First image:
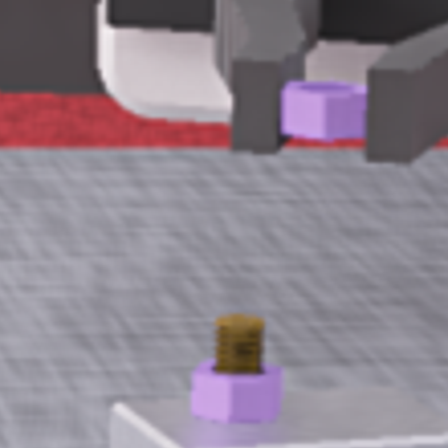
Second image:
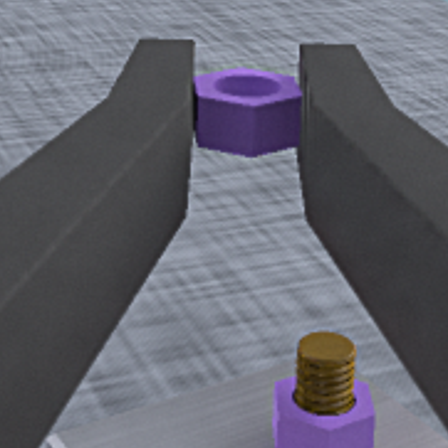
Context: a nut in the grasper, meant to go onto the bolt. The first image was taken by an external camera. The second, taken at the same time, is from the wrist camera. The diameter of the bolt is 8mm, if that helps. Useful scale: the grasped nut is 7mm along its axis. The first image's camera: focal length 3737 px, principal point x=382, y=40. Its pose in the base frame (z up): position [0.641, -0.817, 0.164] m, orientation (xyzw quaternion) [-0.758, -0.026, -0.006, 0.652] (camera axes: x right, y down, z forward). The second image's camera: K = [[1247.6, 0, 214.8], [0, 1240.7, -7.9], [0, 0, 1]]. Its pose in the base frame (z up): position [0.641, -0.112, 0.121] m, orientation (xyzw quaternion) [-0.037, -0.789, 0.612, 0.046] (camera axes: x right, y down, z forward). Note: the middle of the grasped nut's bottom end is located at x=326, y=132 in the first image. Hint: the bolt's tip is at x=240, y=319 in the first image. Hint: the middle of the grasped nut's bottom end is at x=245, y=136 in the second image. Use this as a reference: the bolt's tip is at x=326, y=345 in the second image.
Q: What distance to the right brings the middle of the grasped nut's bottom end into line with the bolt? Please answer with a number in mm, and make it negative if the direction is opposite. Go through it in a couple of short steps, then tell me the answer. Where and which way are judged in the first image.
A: Lower end at x=326, y=132, bolt at x=240, y=319
Gap along the axis ≈ 29.8 mm
Pushed straight on, it lands at x=318, y=323
Its miss has a component of 77.9 px to the right
Scale that way ≈ 6.53 px/mm
Offset = 77.9 / 6.53 = 11.9 mm
Answer: -11.9
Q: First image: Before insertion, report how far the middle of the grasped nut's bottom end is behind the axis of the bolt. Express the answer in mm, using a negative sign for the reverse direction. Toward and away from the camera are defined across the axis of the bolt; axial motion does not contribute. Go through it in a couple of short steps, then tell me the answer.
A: The first image: lower end at x=326, y=132, bolt at x=240, y=319
The second image: lower end at x=245, y=136, bolt at x=326, y=345
Let g be the gap along the axis, d the offset away from the first image's camera, and s the offset to the right in the first image
s ≈ 11.9 mm
In the first image it looks 28.9 mm out along the axis: 0.97 g + 0.23 d = 28.9
In the second image it looks 24.4 mm out along the axis: 0.87 g - 0.48 d - 0.14 s = 24.4
Solving: g = 29.8 mm, d = -0.2 mm
Answer: -0.2
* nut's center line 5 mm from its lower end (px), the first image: x=327, y=99
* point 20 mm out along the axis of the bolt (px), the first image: x=245, y=191
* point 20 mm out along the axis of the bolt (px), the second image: x=334, y=206
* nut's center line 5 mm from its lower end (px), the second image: x=246, y=99
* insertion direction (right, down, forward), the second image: [-0.03, 0.97, 0.25]
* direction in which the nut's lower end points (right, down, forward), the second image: [-0.03, 0.97, 0.25]
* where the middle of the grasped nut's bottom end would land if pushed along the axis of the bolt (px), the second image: x=237, y=348
